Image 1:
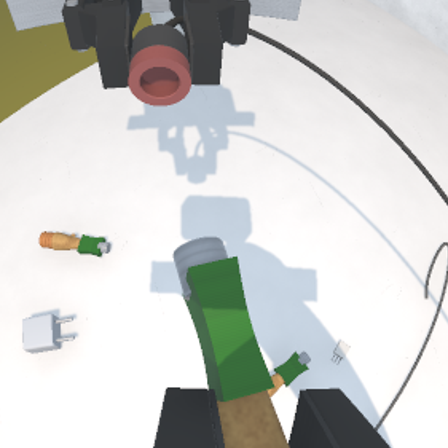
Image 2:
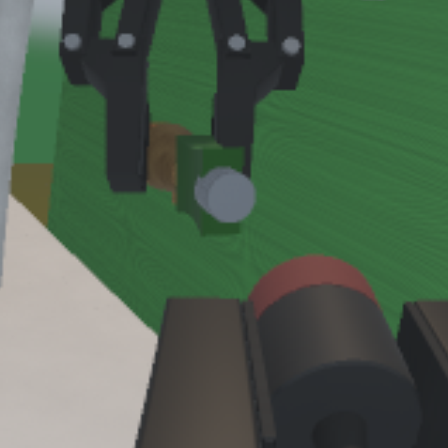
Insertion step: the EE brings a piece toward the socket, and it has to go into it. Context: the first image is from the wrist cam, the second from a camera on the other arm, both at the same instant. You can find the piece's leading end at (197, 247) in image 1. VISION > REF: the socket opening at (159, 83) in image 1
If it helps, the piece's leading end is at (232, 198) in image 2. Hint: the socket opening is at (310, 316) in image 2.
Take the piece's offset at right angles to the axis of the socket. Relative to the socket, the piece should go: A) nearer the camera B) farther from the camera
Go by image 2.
A
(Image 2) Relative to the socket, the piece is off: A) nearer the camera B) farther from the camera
B
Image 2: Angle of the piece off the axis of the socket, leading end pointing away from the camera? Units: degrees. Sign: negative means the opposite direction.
-3.9
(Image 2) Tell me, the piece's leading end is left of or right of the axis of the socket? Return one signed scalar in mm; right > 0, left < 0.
-9
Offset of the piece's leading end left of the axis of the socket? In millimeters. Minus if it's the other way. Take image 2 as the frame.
9
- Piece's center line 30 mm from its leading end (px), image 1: (237, 388)
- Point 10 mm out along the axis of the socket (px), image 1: (159, 102)
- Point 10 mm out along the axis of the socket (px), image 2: (300, 282)
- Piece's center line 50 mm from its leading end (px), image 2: (176, 162)
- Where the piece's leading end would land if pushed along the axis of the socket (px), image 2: (247, 336)
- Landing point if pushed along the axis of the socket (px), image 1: (188, 92)
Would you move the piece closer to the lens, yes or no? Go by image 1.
Yes
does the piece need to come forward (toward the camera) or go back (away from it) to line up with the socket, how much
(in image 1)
forward, 4 mm
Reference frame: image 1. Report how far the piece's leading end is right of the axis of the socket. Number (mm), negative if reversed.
8
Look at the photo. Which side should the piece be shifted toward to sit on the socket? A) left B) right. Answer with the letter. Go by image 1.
A
